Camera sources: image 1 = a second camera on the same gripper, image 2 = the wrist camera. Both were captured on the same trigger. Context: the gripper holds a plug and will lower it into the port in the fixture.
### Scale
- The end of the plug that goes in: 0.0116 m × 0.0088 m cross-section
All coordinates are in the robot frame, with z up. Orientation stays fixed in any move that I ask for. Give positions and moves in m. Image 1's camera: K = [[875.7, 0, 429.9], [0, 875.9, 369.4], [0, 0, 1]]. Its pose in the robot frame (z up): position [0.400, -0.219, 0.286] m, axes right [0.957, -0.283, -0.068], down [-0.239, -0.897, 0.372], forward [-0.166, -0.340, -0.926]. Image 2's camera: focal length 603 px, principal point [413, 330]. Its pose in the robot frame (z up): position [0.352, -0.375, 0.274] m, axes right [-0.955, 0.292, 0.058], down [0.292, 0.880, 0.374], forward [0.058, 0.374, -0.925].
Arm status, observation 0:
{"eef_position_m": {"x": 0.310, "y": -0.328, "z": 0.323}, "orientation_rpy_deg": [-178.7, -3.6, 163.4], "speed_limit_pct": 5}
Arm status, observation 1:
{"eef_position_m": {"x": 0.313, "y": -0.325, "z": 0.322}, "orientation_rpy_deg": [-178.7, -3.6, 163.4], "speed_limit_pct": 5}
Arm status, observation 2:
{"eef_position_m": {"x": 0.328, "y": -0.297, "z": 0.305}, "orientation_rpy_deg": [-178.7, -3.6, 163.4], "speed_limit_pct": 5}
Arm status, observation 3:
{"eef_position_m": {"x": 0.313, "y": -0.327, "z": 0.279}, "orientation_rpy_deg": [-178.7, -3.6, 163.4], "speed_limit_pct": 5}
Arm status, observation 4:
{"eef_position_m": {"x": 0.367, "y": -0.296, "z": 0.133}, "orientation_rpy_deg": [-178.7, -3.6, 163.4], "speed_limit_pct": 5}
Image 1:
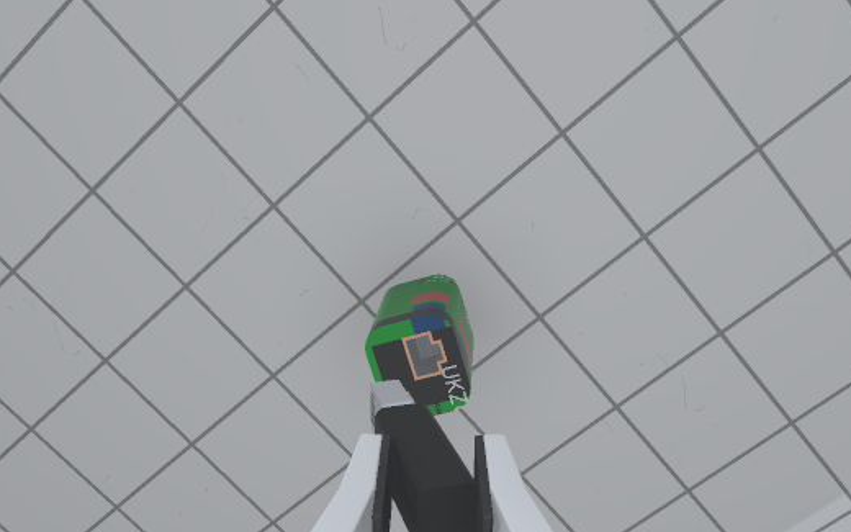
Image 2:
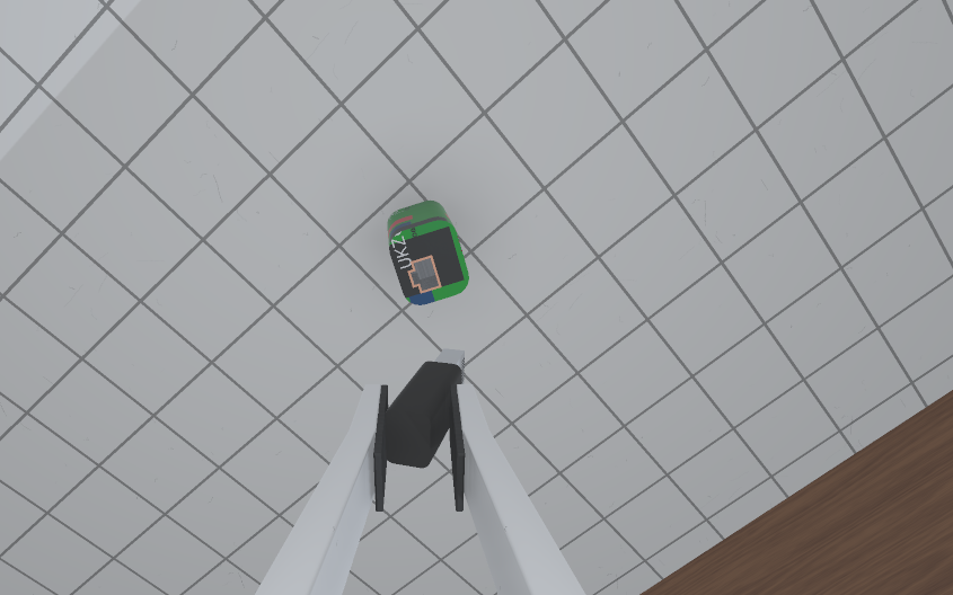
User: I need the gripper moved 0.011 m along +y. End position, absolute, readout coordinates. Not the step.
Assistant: {"x": 0.367, "y": -0.285, "z": 0.133}

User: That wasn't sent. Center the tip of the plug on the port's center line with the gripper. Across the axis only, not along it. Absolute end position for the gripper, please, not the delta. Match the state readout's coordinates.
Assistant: {"x": 0.368, "y": -0.308, "z": 0.133}

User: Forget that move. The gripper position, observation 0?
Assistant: {"x": 0.310, "y": -0.328, "z": 0.323}
